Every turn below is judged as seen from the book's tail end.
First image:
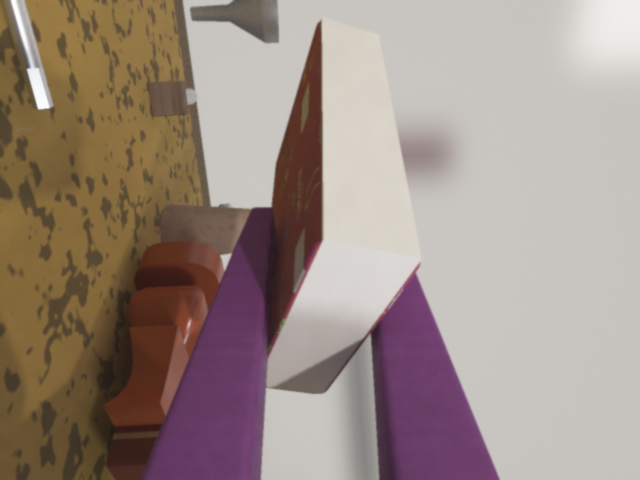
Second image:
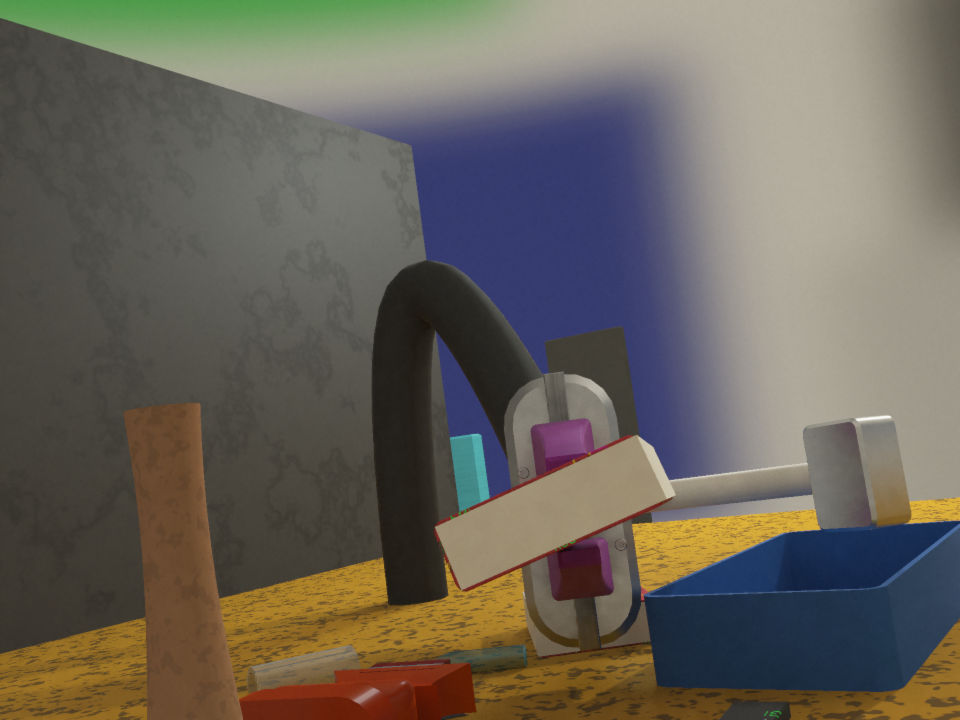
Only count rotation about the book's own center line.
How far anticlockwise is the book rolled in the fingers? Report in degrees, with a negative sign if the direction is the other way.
-17
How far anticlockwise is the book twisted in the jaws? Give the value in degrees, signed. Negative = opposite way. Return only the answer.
-17
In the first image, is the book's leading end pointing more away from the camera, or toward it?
Away
